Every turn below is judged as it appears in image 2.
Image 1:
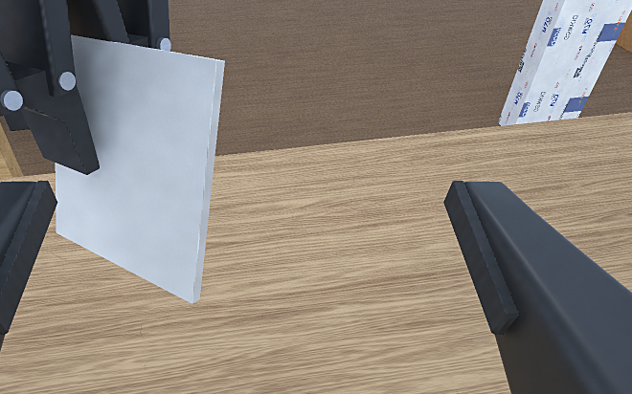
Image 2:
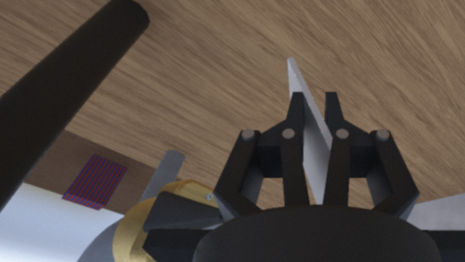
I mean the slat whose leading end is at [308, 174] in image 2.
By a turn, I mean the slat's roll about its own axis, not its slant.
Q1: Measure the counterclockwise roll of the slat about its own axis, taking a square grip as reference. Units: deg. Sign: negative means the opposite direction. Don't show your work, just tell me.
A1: 18

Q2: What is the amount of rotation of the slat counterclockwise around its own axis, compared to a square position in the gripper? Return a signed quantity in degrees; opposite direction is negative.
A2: 18
